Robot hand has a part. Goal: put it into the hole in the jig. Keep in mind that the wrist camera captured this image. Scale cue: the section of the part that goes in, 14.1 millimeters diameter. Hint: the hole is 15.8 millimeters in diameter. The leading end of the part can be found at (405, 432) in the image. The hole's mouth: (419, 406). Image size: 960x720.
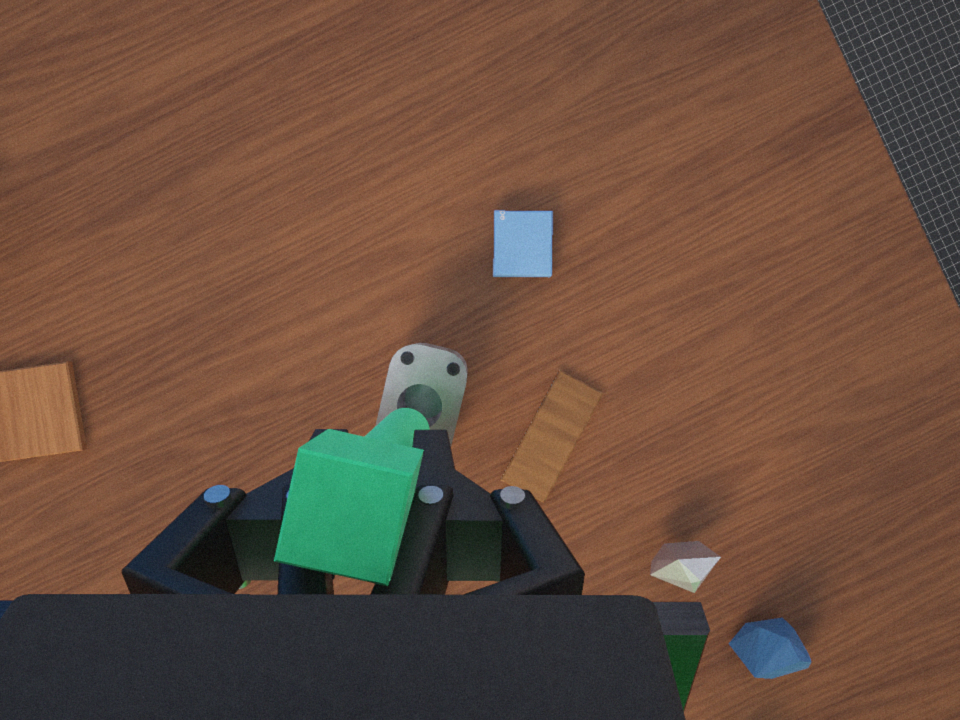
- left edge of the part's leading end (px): (380, 432)
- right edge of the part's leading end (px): (429, 432)
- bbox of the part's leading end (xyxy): [381, 408, 429, 456]
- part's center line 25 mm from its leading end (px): (395, 446)
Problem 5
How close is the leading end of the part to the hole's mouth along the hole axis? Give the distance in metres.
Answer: Can't tell exactly from nearly end-on: probably 0.0270 to 0.0520 m. A look from the side would help.
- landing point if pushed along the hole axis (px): (416, 414)
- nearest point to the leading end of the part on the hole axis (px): (408, 422)
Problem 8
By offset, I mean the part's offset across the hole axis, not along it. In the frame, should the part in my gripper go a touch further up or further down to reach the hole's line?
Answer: up
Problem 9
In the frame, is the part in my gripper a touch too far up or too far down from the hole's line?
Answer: down
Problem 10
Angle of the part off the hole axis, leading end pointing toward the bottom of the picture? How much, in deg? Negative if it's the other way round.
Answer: 0
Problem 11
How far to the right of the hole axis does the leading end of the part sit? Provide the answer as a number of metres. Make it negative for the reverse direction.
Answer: -0.0010
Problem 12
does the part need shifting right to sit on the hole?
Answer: yes
